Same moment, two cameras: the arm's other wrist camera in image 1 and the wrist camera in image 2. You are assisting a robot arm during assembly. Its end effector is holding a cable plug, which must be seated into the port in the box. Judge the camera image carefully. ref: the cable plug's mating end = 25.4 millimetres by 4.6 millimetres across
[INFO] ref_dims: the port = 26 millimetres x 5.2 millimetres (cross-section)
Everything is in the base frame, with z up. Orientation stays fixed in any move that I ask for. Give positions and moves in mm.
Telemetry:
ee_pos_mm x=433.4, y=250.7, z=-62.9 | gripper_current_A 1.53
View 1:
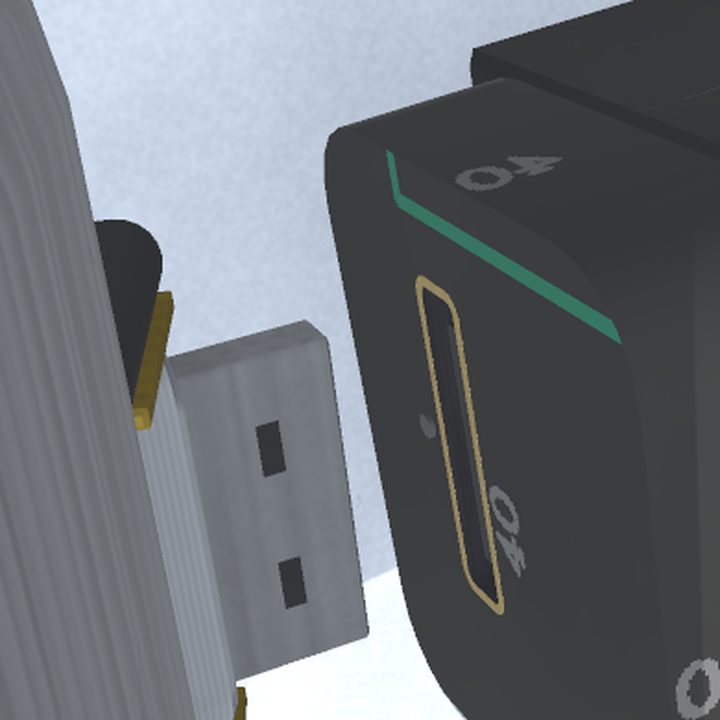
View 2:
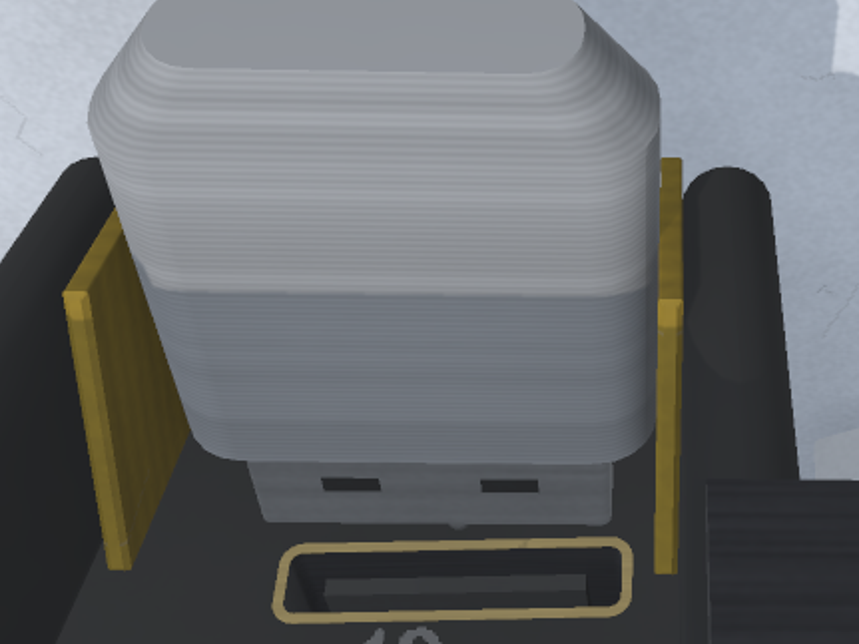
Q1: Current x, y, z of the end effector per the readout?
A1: x=433.4, y=250.7, z=-62.9
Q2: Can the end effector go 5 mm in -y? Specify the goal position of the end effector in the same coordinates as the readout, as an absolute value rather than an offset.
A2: x=433.4, y=245.7, z=-62.9
